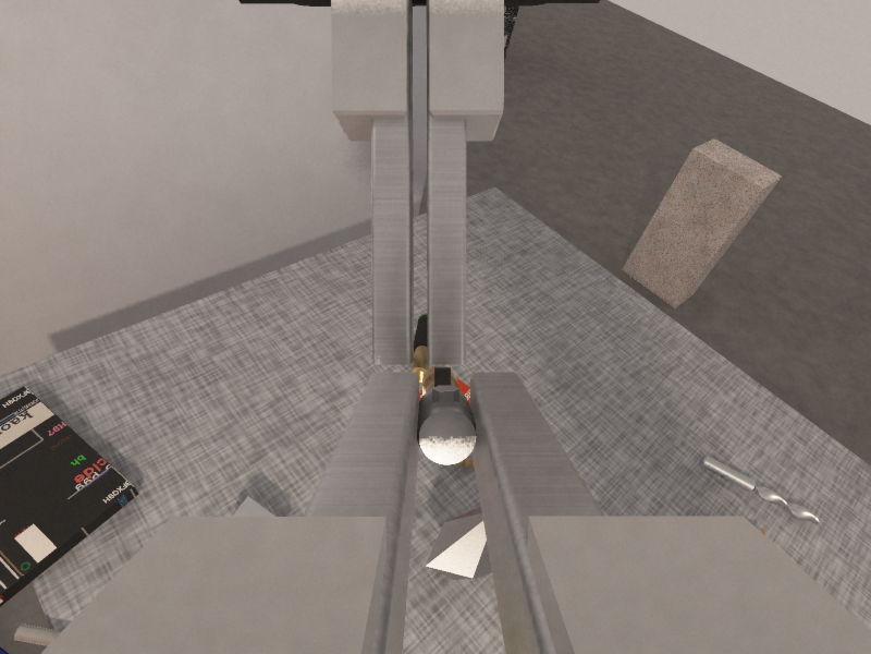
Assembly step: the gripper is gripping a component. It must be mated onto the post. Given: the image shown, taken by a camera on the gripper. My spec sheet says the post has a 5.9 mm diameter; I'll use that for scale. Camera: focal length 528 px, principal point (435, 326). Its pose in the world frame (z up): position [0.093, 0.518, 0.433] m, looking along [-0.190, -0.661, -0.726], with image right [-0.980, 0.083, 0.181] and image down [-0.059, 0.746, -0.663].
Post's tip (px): (419, 376)
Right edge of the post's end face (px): (425, 376)
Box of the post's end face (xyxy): [413, 371, 425, 382]
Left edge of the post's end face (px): (413, 376)
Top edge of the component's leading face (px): (439, 365)
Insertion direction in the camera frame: [0.00, -0.16, 0.99]
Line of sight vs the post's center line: 15°
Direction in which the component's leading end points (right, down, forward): [-0.03, -0.14, 0.99]
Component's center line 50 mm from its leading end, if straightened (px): (440, 441)
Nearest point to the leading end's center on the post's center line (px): (418, 379)
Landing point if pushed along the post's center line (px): (439, 379)
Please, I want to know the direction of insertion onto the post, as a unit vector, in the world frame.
[-0.18, -0.77, -0.61]
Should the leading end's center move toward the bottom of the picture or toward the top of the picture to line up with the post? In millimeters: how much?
Up, 0.9 mm
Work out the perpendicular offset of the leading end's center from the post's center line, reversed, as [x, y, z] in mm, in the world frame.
[6.4, -1.1, -0.4]
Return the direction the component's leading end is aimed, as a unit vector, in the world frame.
[-0.15, -0.76, -0.63]
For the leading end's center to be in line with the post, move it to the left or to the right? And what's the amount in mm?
Left, 6.4 mm
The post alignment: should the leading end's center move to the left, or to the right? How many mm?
Left, 6.4 mm
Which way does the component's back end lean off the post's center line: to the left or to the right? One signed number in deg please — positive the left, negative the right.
-2
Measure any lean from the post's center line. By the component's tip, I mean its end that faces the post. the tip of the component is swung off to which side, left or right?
left
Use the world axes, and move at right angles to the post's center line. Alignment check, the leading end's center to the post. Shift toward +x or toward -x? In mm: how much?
+x, 6.4 mm
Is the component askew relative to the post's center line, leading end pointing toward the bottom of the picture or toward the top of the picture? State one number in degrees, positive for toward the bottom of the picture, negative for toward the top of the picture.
1
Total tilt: 2°
